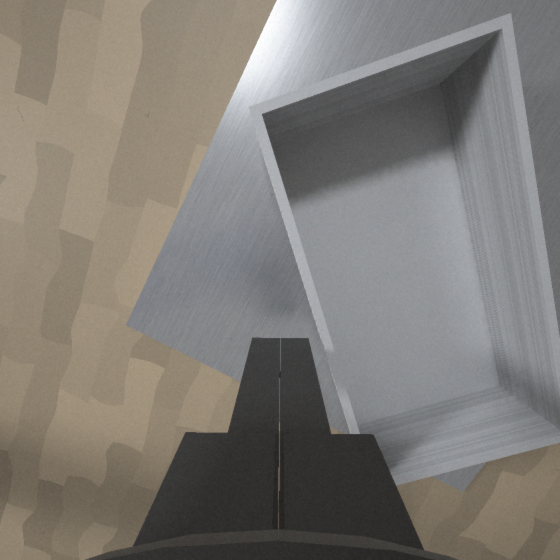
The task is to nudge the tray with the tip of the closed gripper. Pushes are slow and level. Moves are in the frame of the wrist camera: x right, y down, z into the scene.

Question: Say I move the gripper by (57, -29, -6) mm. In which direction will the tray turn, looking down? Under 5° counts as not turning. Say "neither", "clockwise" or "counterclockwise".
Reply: neither

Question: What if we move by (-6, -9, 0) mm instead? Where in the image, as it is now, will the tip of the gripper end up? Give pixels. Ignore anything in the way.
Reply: (268, 330)
